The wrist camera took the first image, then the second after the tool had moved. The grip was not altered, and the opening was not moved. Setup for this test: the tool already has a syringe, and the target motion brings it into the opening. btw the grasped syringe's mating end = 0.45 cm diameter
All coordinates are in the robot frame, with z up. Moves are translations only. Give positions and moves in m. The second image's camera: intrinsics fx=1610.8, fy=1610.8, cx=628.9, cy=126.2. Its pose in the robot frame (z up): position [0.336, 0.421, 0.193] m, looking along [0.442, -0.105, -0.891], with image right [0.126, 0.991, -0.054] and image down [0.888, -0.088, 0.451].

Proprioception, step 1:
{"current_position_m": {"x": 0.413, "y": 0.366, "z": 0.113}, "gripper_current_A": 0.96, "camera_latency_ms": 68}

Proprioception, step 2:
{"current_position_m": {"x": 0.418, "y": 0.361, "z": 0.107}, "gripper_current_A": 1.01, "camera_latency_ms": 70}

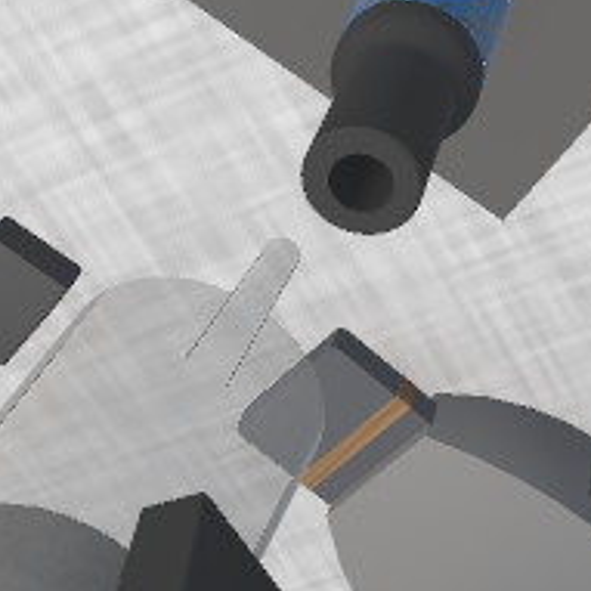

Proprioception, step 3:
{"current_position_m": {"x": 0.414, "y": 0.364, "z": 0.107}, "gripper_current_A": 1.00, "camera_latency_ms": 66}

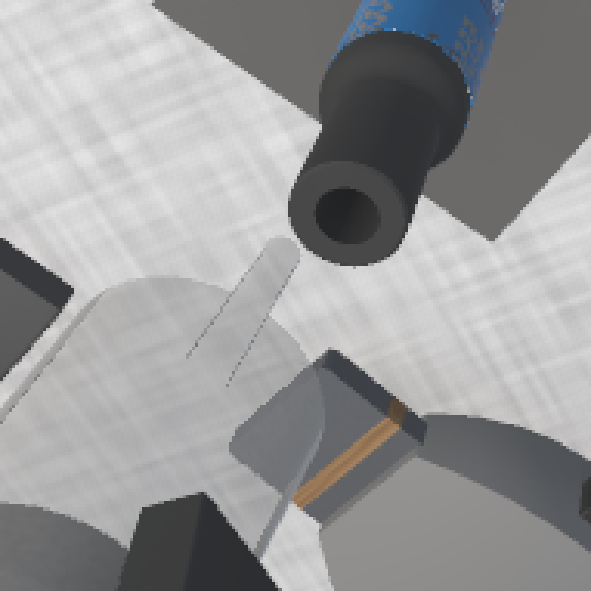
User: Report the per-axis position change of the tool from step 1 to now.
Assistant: {"x": 0.001, "y": -0.002, "z": -0.006}
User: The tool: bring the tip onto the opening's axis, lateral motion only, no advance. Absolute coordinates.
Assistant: {"x": 0.419, "y": 0.366, "z": 0.107}
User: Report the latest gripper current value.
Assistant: 1.00 A
